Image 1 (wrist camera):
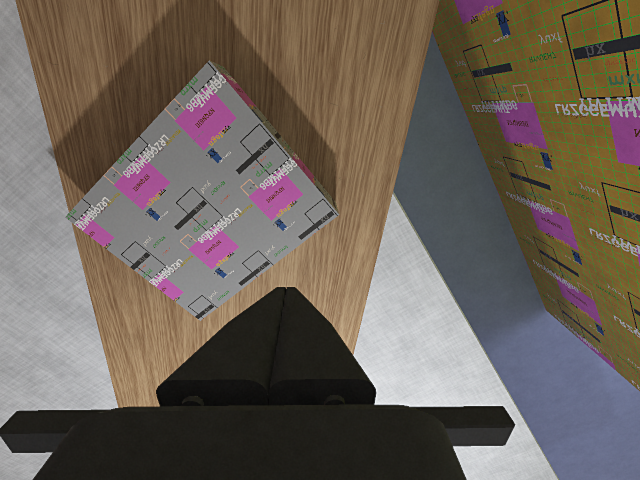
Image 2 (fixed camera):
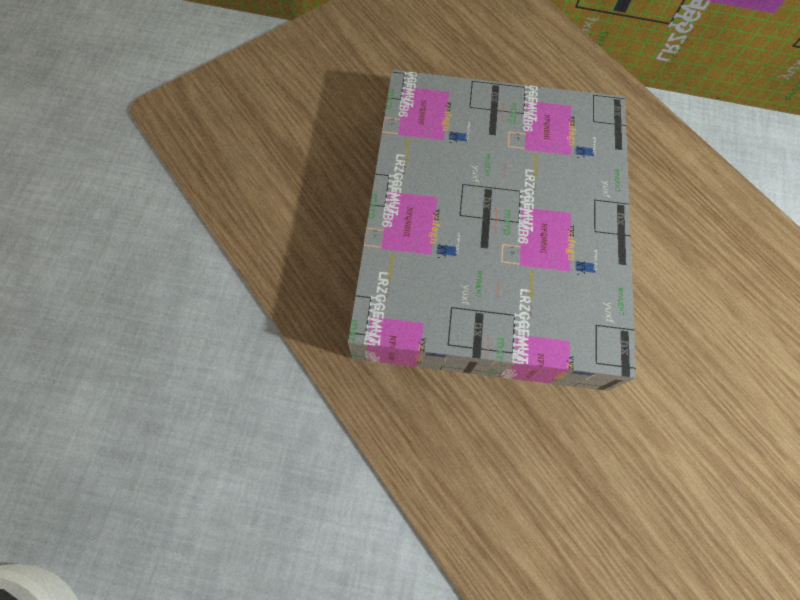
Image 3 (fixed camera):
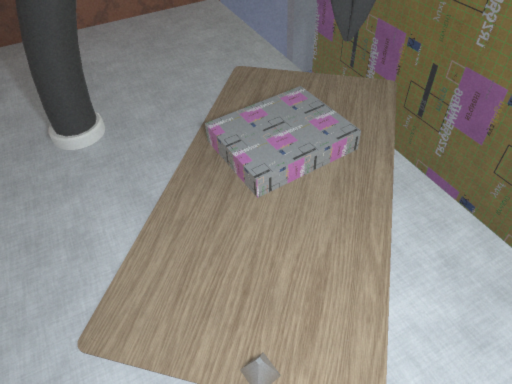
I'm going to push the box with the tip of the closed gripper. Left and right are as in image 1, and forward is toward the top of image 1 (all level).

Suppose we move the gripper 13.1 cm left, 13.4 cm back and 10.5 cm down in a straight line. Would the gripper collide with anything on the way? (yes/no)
no
